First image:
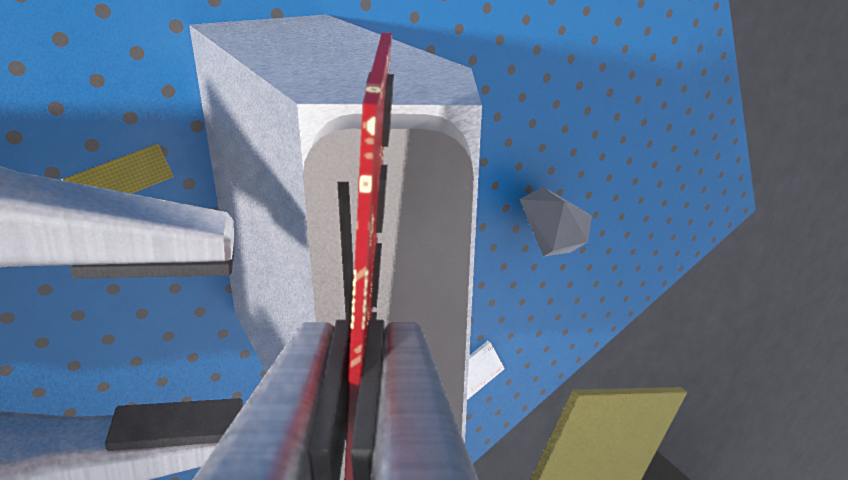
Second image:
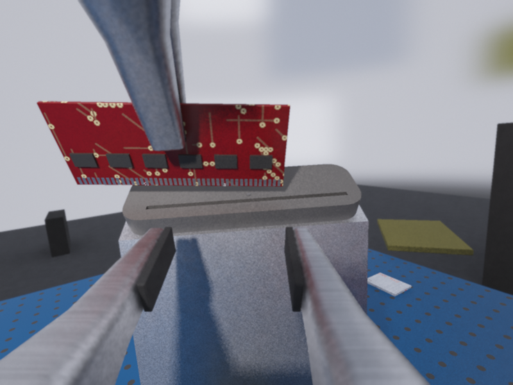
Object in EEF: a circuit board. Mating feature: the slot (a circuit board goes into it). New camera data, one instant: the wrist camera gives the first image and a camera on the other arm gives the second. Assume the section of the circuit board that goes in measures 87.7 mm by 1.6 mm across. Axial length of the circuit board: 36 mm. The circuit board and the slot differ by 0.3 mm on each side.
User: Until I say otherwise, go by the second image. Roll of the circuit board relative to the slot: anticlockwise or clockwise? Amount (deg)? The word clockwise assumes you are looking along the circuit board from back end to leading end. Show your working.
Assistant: Across its leading end, its midline runs from (83, 183) to (277, 185)
Matched to the slot, that would run from (79, 189) to (276, 180)
So it's rolled about 5° clockwise
=> 5° clockwise
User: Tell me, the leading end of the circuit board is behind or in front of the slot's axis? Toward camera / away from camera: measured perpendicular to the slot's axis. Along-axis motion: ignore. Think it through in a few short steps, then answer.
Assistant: The second image: leading end at (180, 184), slot at (248, 200)
The first image: leading end at (371, 272), slot at (353, 368)
Let g be the gap along the axis, d the offset away from the second image's camera, and s the offset to the right in the second image
s ≈ -28.0 mm
In the second image it looks 7.9 mm out along the axis: 0.75 g + 0.65 d + 0.1 s = 7.9
In the first image it looks 0.6 mm across the axis (right is positive): 0.96 d + 0.27 s = 0.6
Solving: g = 6.9 mm, d = 8.5 mm
=> behind
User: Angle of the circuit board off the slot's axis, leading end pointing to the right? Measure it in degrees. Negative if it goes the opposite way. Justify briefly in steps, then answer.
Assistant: Leading end at (180, 184)
10 mm back along its center line: (177, 165)
If it were straight, that would be at (176, 165)
The difference has a component of 0.8 px to the right
At about 2.52 px/mm, that's 0.8 / 2.52 = 0.3 mm
Its back end leans asin(0.3 / 10) = 2° that way, so its leading end points to the left
=> -2
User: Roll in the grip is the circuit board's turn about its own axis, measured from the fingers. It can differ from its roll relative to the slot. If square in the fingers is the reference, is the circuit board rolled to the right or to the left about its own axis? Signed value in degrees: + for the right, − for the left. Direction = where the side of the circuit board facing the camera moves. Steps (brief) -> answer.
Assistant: Across its leading end, its midline runs from (83, 183) to (277, 185)
Square in the fingers, that would run from (79, 189) to (276, 180)
So it's rolled about 5° to the left
=> -5
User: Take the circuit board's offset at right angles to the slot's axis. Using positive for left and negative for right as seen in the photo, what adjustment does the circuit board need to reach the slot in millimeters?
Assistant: -28.0 mm
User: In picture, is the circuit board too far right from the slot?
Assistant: No
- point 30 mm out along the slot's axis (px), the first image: (337, 478)
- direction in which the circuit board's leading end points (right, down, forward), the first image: [0.00, -0.49, 0.87]
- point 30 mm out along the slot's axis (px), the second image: (246, 139)
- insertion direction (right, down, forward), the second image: [0.01, 0.77, 0.63]
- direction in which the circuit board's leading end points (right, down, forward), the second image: [-0.02, 0.77, 0.63]
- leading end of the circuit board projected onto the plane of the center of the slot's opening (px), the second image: (183, 197)
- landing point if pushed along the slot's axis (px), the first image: (374, 254)
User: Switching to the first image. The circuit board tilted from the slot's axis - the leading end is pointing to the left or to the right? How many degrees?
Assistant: 0°
